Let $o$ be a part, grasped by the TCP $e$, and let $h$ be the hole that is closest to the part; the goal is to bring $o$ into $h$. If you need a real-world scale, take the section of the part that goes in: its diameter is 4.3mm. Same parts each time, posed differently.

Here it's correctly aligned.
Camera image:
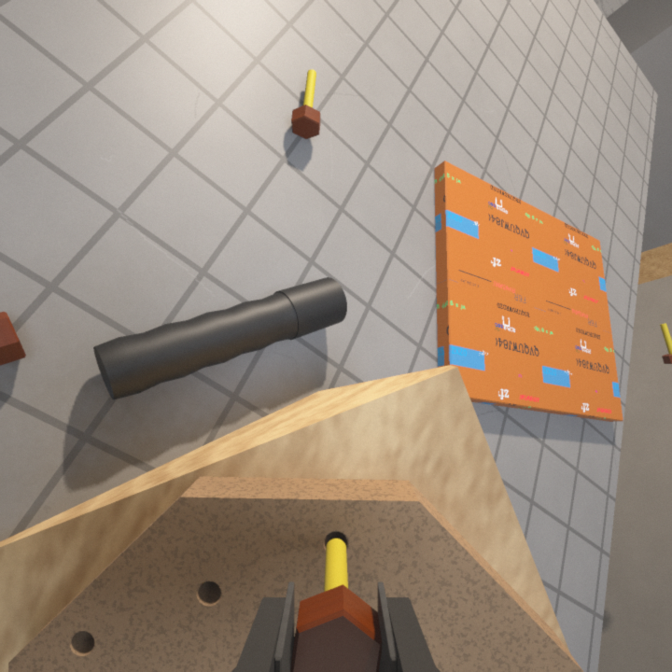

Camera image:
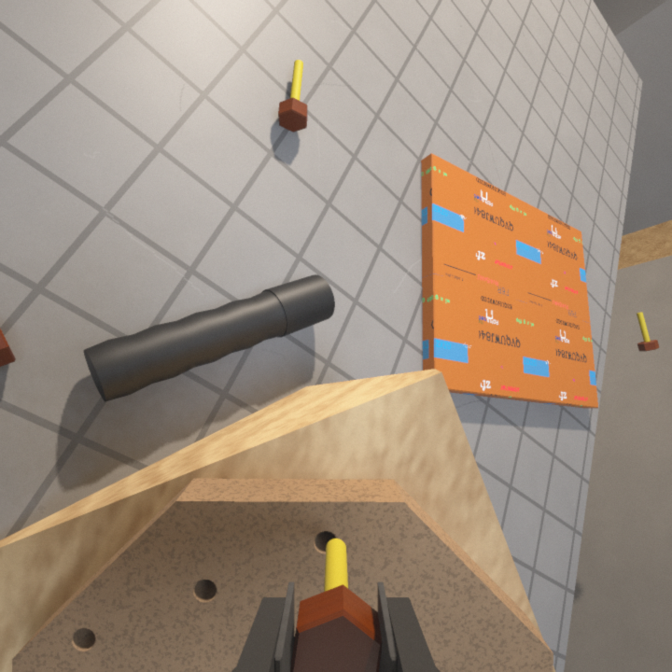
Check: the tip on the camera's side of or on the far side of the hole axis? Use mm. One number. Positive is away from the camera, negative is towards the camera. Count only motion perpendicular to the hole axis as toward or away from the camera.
-2.6
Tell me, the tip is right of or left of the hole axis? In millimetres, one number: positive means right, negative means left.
2.2
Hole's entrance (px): [325, 542]
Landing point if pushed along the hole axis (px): [334, 530]

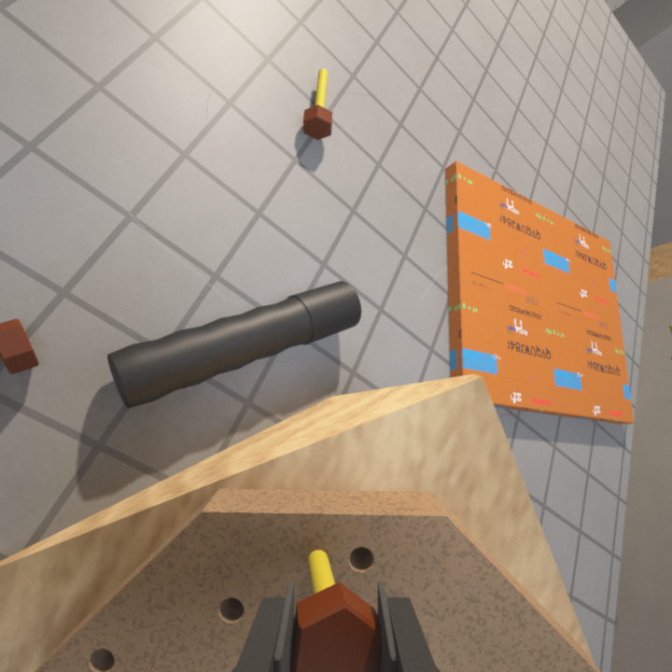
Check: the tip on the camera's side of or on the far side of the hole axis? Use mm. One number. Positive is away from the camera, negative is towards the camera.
-0.2
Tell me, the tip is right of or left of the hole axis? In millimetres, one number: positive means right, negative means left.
-9.2
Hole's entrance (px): [361, 559]
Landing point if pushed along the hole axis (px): [318, 559]

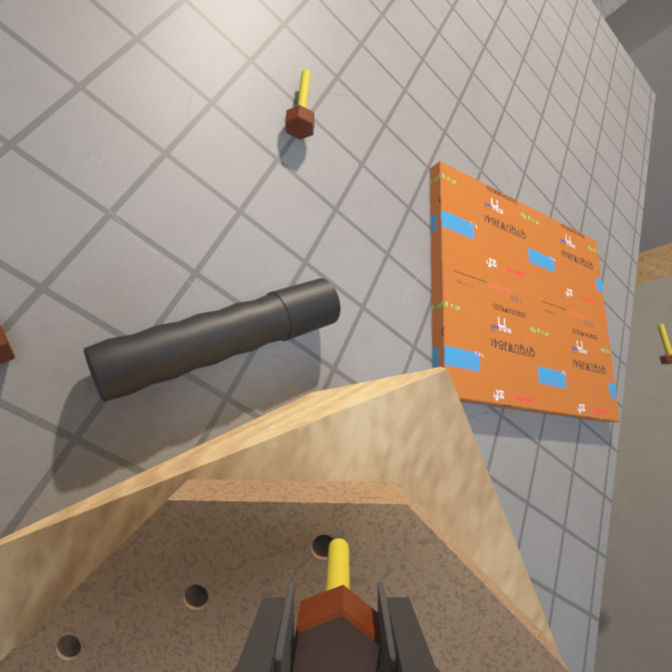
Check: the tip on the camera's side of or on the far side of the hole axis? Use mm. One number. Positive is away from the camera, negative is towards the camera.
-0.5
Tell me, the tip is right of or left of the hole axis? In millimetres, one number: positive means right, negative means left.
3.2
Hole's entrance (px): [323, 546]
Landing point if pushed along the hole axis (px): [338, 544]
